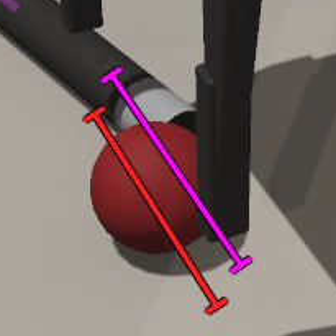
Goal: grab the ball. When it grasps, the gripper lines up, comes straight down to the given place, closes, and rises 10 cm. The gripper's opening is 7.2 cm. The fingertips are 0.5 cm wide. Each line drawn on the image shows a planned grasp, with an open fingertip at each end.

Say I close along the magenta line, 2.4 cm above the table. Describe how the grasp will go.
It slips out of the fingers as they lift.
